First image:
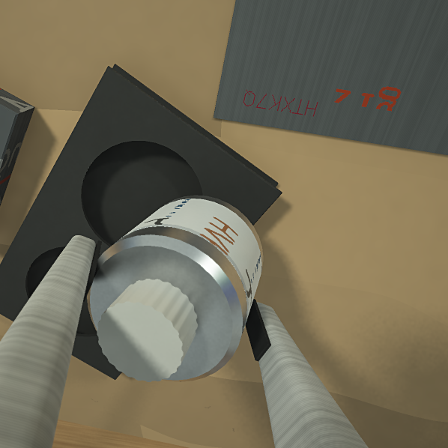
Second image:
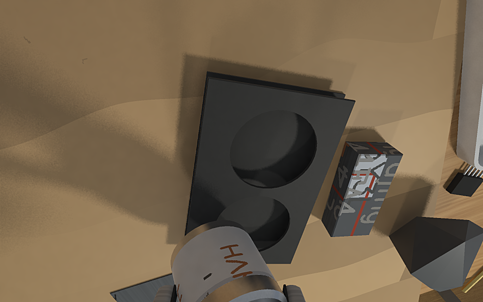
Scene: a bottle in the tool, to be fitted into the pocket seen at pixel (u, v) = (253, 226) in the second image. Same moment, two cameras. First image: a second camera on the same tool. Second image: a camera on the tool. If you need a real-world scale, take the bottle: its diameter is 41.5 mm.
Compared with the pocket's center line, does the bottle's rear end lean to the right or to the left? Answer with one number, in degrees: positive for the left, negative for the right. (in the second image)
-14

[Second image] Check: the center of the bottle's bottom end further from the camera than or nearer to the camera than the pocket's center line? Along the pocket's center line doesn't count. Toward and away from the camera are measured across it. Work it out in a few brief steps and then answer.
The second image: leading end at [210, 249], pocket at [253, 226]
The first image: leading end at [201, 254], pocket at [141, 203]
Let g be the gap along the axis, d the offset away from the second image's camera, and s the offset to the right in the second image
s ≈ -24.9 mm
In the second image it looks 5.4 mm out along the axis: 0.72 g + 0.69 d + 0.07 s = 5.4
In the first image it looks 7.5 mm out along the axis: 0.39 g - 0.92 d + 0.1 s = 7.5
Solving: g = 14.5 mm, d = -4.7 mm
Answer: nearer
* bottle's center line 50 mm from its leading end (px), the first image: [147, 330]
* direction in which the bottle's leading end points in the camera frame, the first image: [0.35, -0.37, 0.86]
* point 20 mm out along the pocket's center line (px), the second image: [260, 254]
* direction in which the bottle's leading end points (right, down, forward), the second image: [-0.40, -0.44, 0.81]
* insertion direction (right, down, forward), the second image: [-0.16, -0.48, 0.87]
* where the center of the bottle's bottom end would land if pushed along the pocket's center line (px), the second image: [209, 229]
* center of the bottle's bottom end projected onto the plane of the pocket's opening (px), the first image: [202, 235]

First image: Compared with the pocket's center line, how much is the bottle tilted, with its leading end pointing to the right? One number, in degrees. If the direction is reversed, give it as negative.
14

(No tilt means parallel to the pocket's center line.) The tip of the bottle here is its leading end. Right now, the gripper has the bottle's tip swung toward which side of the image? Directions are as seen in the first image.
Right
